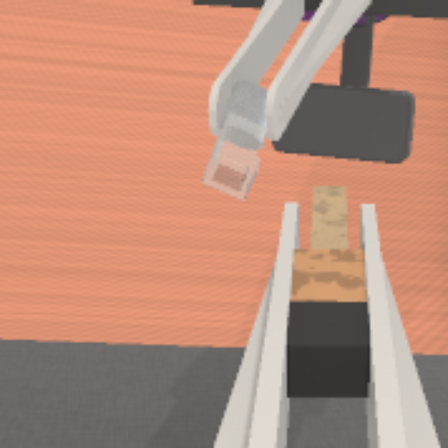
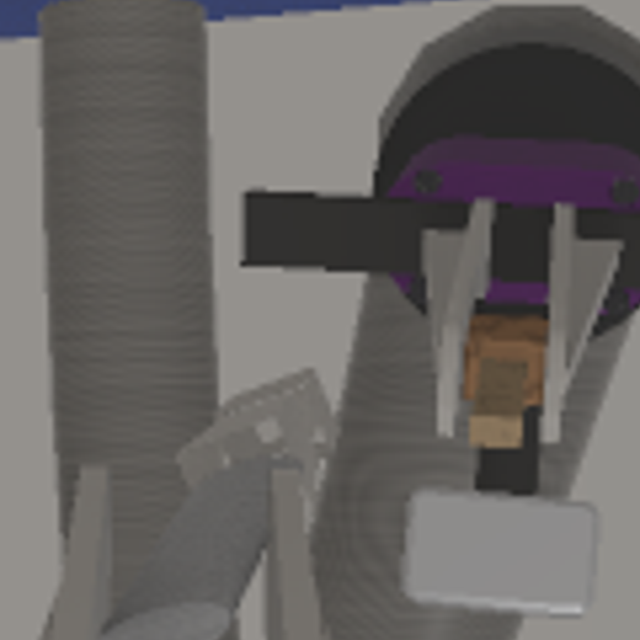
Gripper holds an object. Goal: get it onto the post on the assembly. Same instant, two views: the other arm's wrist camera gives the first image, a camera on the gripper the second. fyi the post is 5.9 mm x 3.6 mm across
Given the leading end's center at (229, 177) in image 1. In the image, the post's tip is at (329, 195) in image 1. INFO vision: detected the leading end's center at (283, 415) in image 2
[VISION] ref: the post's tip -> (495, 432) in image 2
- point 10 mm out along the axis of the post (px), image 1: (330, 175)
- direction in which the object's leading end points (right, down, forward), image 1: [0.00, 0.38, -0.93]
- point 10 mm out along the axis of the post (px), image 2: (492, 454)
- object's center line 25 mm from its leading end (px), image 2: (247, 480)
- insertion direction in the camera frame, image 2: [0.18, -0.25, 0.95]
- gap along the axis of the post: 26 mm
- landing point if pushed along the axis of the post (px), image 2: (314, 361)
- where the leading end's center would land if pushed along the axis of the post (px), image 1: (214, 227)
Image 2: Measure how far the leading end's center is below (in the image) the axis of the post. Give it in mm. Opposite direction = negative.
-7
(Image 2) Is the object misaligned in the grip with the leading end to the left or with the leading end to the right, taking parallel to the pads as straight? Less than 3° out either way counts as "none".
right
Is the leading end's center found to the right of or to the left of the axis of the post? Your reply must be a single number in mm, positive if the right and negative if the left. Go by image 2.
-21
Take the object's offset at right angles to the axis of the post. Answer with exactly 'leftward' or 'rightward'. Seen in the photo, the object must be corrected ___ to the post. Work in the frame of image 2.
rightward
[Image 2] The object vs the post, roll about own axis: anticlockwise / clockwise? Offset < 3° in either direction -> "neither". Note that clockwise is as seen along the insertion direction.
anticlockwise
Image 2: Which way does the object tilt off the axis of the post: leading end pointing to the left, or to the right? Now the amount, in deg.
0°
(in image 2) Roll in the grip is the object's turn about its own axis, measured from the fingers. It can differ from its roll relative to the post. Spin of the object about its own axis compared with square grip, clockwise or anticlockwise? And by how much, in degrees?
24° anticlockwise
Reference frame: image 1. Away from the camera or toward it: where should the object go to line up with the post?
Toward it
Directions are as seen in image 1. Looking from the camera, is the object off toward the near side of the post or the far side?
Far side
